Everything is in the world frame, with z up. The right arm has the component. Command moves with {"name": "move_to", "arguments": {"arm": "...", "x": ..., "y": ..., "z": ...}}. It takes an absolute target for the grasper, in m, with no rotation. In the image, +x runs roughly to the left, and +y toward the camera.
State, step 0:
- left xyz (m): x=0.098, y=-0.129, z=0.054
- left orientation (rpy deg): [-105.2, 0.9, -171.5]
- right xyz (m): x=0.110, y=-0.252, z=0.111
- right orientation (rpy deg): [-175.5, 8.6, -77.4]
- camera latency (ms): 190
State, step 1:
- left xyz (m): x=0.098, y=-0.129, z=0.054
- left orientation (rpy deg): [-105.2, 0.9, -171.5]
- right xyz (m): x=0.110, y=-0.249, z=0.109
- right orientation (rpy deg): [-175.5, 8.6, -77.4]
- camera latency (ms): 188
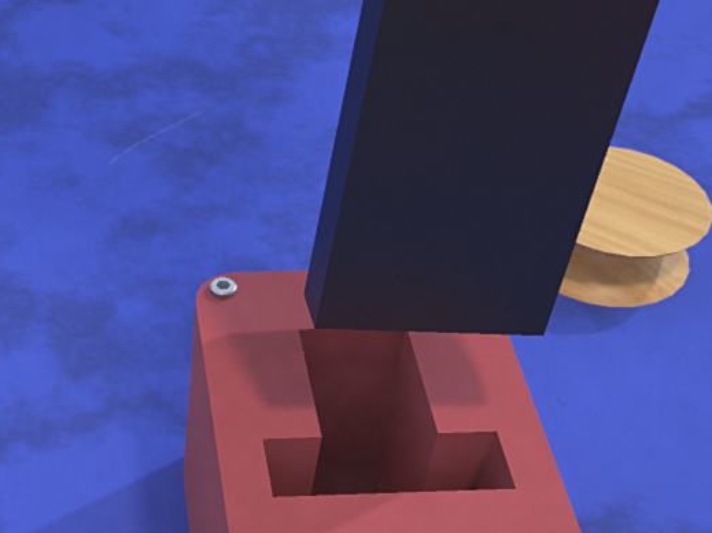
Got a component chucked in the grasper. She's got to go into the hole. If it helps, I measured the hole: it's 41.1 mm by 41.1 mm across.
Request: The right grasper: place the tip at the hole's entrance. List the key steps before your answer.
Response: Now at x=0.110, y=-0.249, z=0.109
Move by x=0.002, y=0.013, z=-0.020
x: 0.110 + 0.002 = 0.112
y: -0.249 + 0.013 = -0.236
z: 0.109 - 0.020 = 0.089
Final answer: {"name": "move_to", "arguments": {"arm": "right", "x": 0.112, "y": -0.236, "z": 0.089}}

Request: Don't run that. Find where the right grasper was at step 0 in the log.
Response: x=0.110, y=-0.252, z=0.111

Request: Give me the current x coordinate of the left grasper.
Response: 0.098 m
